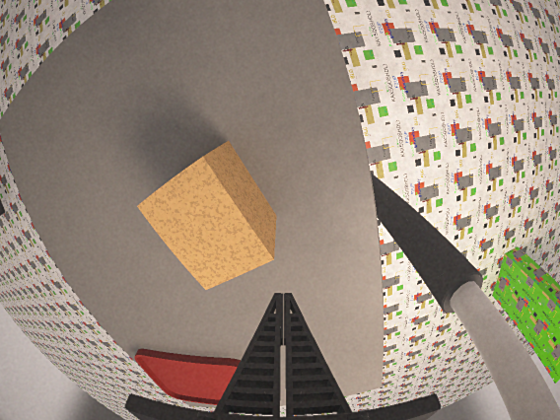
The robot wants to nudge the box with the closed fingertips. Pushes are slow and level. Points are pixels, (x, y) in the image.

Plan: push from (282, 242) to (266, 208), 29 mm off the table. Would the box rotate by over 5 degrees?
Yes
